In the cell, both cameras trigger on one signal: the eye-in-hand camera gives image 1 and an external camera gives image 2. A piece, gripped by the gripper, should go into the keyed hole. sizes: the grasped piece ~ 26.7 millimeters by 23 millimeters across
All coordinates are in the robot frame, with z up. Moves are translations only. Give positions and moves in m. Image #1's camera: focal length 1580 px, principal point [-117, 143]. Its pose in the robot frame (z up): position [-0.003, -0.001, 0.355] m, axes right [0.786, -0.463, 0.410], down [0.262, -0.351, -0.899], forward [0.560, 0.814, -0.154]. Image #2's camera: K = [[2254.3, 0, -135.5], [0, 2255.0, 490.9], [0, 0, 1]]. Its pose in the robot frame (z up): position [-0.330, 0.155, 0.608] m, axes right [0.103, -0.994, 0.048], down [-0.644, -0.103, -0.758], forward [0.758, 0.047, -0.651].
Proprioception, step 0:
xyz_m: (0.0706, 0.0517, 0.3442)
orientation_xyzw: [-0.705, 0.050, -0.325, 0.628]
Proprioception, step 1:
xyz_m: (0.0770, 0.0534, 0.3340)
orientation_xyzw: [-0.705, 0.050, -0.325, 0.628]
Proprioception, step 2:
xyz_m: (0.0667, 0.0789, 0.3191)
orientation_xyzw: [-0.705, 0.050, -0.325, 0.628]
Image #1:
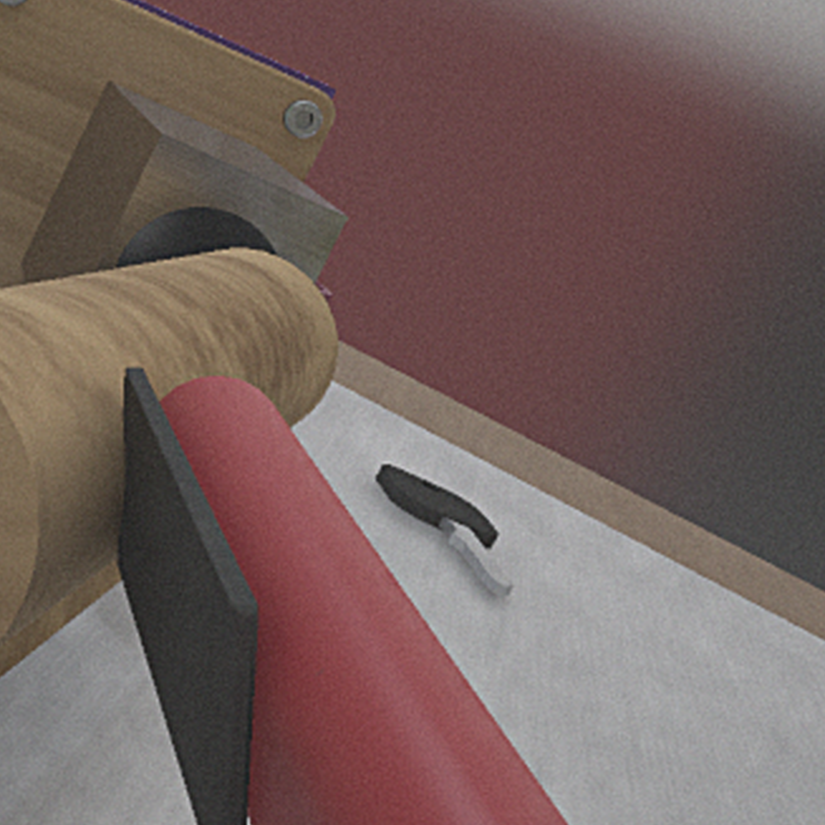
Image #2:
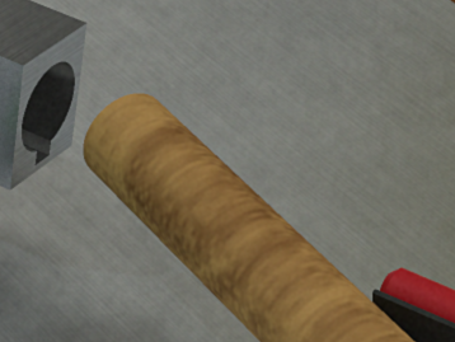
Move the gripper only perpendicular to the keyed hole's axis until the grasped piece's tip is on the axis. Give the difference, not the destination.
(-0.0016, 0.0010, 0.0002)
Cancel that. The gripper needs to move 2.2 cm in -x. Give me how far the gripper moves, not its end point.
(-0.0220, 0.0000, 0.0000)
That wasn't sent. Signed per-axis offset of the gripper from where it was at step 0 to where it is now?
(-0.0039, 0.0272, -0.0251)
